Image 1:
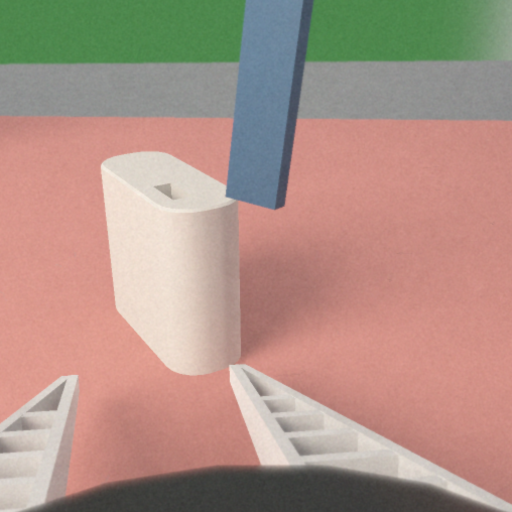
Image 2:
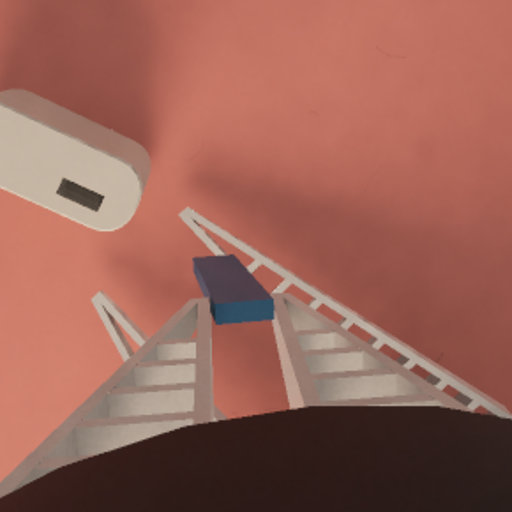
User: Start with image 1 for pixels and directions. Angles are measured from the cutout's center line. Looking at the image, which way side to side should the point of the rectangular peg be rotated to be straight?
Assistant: Right
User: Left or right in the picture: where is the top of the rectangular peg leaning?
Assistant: Right
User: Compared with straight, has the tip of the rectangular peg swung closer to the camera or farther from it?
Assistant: closer
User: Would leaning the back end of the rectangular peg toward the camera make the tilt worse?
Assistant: No
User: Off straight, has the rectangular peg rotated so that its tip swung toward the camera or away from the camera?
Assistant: Toward the camera
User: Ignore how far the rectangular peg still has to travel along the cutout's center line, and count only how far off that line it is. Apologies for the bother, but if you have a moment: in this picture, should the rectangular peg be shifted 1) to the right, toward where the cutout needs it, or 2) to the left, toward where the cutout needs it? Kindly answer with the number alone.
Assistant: 2
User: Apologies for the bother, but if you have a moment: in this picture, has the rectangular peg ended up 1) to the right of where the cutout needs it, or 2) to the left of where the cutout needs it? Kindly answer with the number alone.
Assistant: 1
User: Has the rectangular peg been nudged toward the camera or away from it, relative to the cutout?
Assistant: Toward it
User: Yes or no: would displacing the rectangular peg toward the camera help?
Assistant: No
